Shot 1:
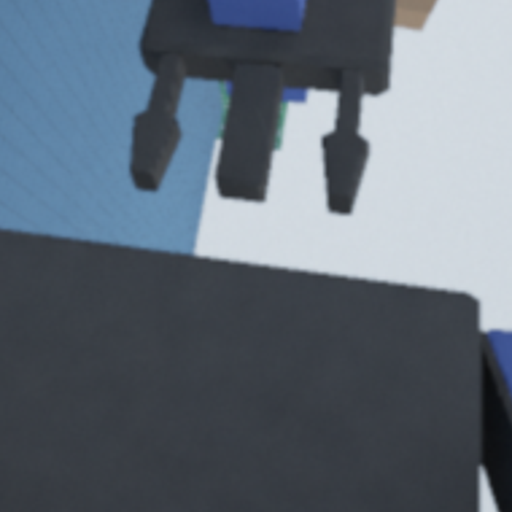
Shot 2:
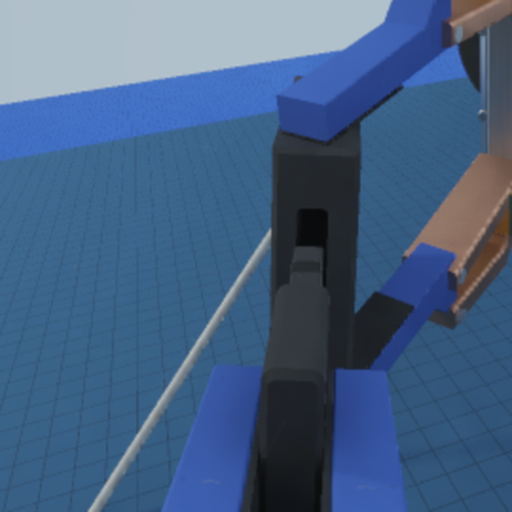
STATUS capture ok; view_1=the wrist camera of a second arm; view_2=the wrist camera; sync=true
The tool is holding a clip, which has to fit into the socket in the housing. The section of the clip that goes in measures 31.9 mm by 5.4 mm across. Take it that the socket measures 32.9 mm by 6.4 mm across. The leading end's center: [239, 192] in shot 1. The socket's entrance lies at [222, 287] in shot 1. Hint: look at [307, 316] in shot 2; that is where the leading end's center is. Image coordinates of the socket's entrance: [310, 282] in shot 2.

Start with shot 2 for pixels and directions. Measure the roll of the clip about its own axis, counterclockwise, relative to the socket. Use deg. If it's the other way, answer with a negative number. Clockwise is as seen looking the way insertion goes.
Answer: 0
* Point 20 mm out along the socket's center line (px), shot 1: [249, 138]
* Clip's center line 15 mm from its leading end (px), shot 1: [257, 93]
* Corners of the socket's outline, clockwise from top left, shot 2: [296, 208], [328, 209], [323, 353], [293, 352]
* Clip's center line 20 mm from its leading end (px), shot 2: [300, 388]
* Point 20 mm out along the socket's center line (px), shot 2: [304, 341]
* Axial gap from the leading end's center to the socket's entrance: 12.2 mm
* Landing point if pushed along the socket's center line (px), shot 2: [310, 282]
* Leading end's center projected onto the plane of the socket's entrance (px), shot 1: [222, 287]
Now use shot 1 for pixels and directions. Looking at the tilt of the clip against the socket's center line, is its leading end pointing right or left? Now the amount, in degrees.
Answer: 0°
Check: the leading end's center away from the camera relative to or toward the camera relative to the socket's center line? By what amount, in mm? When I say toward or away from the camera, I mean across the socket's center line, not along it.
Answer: 0.0 mm
